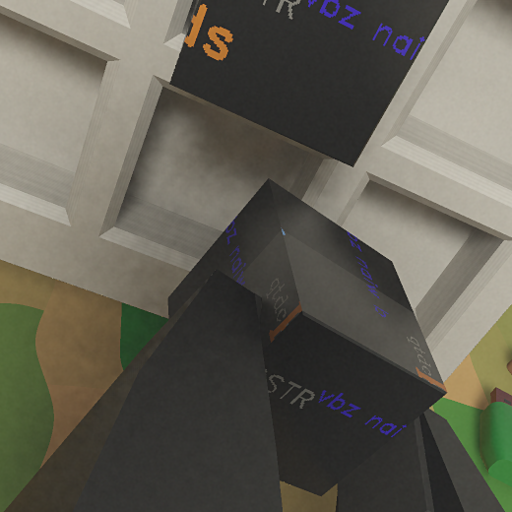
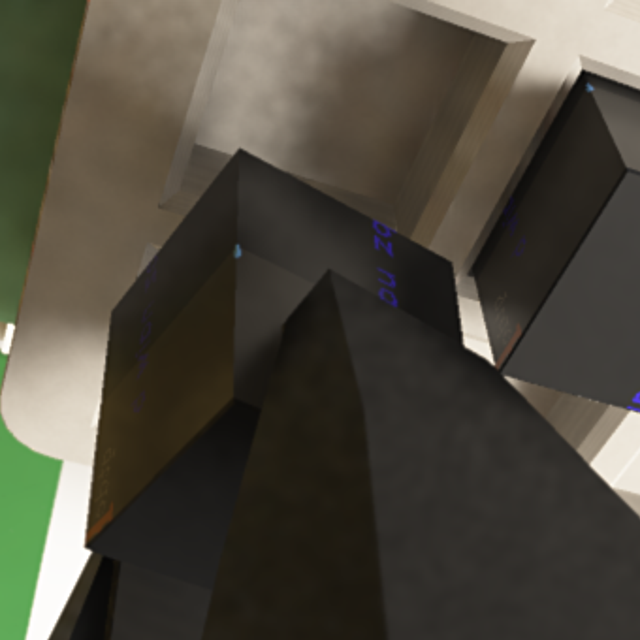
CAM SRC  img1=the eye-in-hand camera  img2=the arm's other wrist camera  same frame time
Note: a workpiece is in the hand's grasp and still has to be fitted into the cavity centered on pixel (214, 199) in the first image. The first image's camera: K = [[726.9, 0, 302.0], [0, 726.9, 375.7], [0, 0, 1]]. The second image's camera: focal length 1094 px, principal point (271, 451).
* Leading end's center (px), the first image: (280, 278)
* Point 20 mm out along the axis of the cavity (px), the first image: (203, 264)
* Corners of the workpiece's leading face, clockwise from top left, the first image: (268, 177), (391, 260), (290, 359), (167, 297)
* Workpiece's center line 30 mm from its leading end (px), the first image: (309, 402)
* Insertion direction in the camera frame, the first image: [0.00, -0.69, 0.72]
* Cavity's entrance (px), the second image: (336, 128)
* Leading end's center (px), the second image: (277, 285)
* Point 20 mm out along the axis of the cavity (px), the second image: (344, 223)
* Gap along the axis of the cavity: 12.5 mm
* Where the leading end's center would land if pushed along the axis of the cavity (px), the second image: (277, 226)
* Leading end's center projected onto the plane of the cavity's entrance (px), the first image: (282, 238)

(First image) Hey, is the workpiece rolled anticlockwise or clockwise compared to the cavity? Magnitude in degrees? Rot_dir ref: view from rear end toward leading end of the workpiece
Clockwise, 15 degrees

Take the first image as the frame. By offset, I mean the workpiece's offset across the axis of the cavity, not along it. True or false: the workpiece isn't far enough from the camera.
False

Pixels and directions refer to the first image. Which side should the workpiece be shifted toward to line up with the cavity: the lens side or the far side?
the lens side

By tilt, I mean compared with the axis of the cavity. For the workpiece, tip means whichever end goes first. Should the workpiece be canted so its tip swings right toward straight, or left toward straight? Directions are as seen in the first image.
Right

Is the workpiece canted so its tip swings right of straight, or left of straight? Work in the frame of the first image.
Left

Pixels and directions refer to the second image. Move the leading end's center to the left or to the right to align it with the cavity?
Right

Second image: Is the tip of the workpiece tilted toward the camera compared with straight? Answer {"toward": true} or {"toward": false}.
{"toward": true}

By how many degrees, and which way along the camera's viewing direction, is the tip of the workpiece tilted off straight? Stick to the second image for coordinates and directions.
9° toward the camera
